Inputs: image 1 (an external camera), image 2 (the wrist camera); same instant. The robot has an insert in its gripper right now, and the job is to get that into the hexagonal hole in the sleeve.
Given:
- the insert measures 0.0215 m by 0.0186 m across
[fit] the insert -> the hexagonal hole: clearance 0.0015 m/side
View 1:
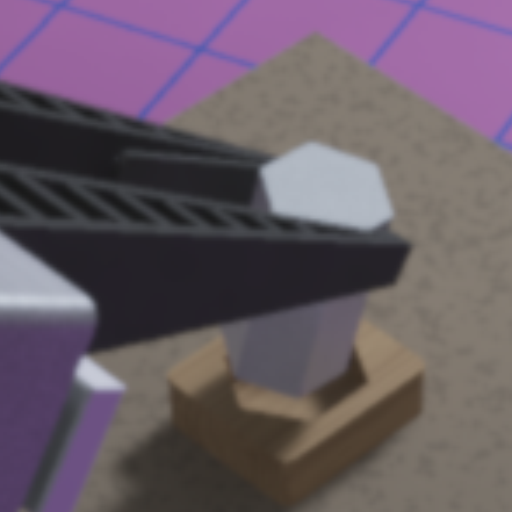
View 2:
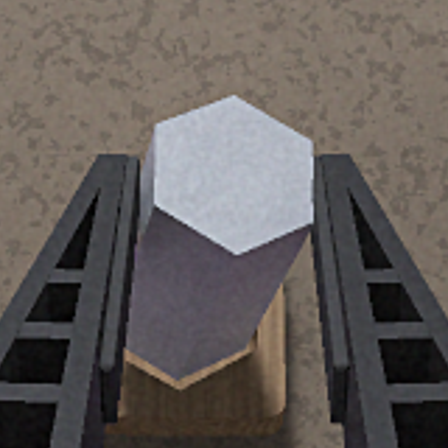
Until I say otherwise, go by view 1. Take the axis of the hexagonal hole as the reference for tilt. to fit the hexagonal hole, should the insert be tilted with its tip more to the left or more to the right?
right

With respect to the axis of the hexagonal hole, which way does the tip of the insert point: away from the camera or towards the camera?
Away

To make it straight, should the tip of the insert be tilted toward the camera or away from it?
The tip should be tilted 5° toward the camera.

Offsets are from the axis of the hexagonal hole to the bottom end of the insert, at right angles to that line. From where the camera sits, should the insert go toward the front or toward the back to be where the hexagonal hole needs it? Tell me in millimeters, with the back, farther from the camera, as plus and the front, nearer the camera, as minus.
+1.6 mm

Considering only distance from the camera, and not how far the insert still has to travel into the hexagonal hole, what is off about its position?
It is too close to the camera
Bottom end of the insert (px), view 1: (282, 349)
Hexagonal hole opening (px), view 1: (296, 369)
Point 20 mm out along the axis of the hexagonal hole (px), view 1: (292, 278)
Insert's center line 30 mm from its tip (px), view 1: (318, 222)
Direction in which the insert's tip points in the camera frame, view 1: [-0.22, 0.65, 0.73]
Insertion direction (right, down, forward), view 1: [0.00, 0.72, 0.69]
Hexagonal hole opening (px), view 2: (180, 307)
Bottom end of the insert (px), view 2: (177, 309)
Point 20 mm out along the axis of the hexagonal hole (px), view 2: (176, 253)
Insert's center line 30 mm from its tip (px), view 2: (223, 201)
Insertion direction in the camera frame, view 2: [0.00, 0.56, 0.83]
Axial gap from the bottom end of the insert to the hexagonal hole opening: 0.62 cm
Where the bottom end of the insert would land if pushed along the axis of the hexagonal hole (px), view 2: (179, 324)
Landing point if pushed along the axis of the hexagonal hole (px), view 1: (283, 376)
